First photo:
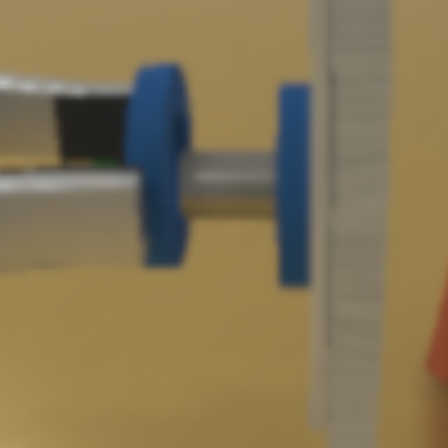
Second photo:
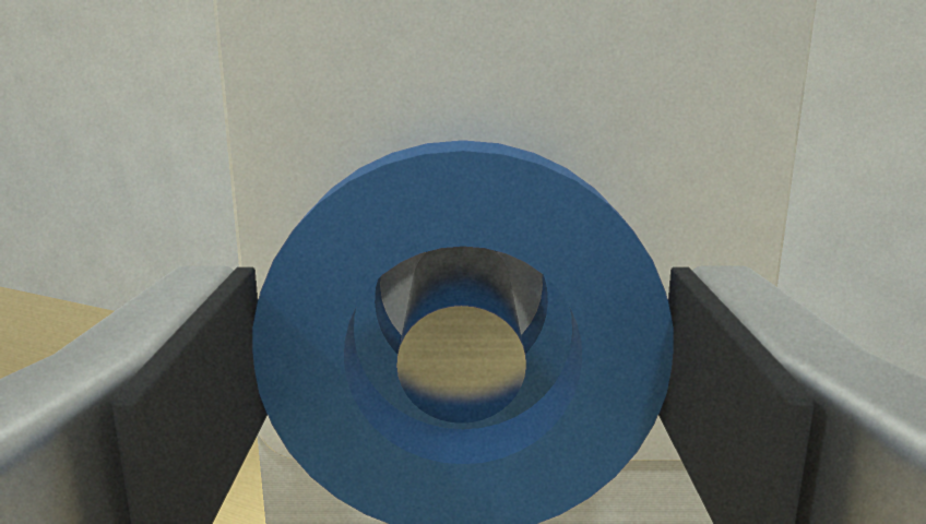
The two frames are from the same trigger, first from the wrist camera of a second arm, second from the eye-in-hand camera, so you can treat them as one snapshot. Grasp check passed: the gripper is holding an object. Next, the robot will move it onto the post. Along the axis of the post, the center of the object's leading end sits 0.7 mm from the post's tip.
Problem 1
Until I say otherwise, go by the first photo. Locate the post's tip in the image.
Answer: [184, 185]

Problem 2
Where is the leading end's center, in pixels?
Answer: [180, 166]

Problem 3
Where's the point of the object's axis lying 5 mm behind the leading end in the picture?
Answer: [160, 166]

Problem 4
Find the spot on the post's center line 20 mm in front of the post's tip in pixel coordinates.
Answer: [107, 185]

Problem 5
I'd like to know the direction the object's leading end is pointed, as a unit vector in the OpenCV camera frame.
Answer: [0.98, 0.02, -0.18]

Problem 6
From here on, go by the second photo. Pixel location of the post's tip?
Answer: [461, 366]

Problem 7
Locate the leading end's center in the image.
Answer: [462, 332]

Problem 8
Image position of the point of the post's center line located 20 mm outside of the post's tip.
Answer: [461, 444]

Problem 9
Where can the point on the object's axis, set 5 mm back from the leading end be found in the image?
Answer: [462, 348]

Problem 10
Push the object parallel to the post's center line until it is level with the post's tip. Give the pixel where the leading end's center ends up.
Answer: [462, 330]

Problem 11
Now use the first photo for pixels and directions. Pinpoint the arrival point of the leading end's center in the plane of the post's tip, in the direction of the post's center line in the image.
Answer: [183, 166]

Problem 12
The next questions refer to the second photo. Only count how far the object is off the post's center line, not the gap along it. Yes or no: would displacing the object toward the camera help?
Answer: No

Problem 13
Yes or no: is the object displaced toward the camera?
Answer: Yes

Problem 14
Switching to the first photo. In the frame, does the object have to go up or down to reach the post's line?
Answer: It has to go down in the frame.

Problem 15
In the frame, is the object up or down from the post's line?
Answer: It's up from the line in the frame.

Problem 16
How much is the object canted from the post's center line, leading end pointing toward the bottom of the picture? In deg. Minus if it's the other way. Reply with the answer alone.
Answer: 0

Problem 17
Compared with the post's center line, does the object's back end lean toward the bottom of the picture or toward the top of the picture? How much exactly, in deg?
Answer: 0°
